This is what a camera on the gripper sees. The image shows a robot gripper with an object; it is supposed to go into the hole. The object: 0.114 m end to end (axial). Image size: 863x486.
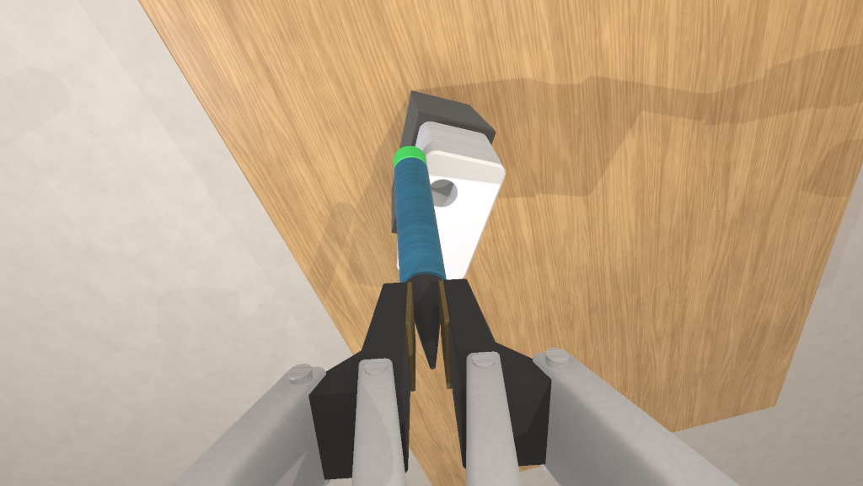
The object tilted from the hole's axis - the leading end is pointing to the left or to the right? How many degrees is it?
1° left

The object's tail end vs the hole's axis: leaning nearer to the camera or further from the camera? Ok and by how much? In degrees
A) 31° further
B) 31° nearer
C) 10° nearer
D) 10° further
D

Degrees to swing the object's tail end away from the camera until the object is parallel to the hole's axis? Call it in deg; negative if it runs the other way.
-10

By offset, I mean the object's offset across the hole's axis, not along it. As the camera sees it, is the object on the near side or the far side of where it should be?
the near side

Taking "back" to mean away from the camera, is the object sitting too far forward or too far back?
too far forward
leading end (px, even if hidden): (409, 159)
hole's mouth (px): (442, 194)
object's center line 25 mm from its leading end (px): (412, 188)
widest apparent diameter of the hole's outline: 31 px
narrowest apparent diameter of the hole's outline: 27 px
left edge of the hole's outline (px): (426, 196)
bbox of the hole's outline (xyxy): [426, 180, 457, 207]
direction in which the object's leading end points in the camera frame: [-0.10, -0.71, 0.70]
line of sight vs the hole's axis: 29°
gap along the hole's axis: 2.2 mm
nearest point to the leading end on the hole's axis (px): (442, 196)
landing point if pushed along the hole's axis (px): (409, 157)
